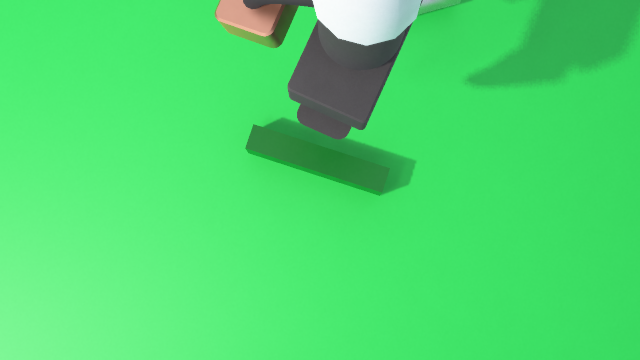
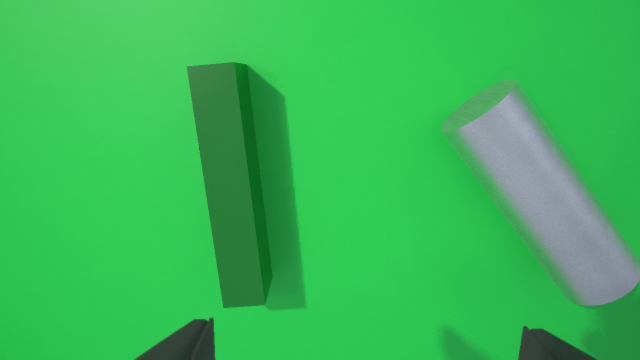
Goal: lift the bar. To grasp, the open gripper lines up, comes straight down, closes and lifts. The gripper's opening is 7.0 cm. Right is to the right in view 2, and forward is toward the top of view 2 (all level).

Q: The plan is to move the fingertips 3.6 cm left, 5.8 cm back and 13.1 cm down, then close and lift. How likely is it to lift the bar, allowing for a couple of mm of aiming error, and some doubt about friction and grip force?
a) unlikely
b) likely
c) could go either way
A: a
